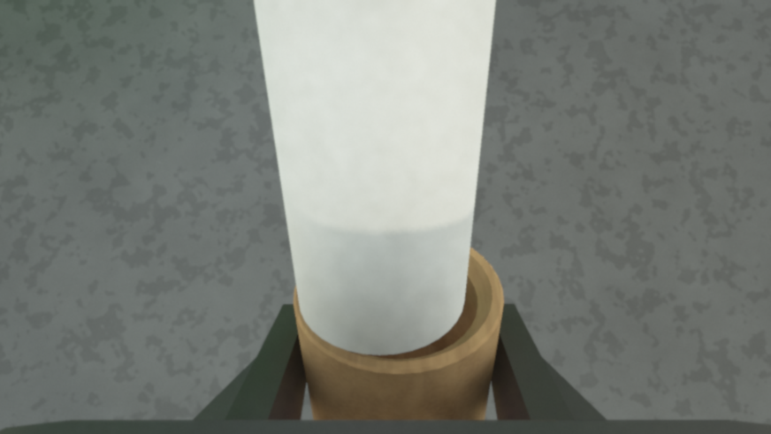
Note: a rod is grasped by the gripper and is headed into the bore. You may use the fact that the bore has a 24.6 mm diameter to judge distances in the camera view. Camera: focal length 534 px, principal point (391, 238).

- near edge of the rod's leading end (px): (381, 354)
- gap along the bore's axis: 3 mm
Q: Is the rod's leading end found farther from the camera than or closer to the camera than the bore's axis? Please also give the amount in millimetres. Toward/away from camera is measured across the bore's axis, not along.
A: 4 mm closer
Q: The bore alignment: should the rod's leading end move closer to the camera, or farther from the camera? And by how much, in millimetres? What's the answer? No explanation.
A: 4 mm farther
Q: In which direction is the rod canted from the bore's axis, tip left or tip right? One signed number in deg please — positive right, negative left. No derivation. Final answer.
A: 0
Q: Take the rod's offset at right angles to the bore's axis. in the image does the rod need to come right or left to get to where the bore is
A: right
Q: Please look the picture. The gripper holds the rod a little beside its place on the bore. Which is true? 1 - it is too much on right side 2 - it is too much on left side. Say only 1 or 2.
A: 2
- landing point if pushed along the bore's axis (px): (382, 308)
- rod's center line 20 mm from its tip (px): (379, 169)
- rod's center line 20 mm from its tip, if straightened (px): (378, 170)
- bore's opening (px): (398, 287)
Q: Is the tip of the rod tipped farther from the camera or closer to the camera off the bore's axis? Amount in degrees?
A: 1 deg closer
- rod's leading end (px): (381, 291)
